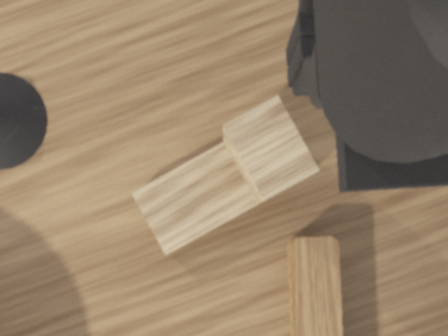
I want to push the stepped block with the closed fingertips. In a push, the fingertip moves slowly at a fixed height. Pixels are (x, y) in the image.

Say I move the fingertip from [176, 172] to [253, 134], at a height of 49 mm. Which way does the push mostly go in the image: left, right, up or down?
right

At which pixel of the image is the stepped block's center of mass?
[242, 170]

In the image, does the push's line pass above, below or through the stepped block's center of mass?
Above it

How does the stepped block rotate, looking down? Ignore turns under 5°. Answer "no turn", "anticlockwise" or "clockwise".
clockwise
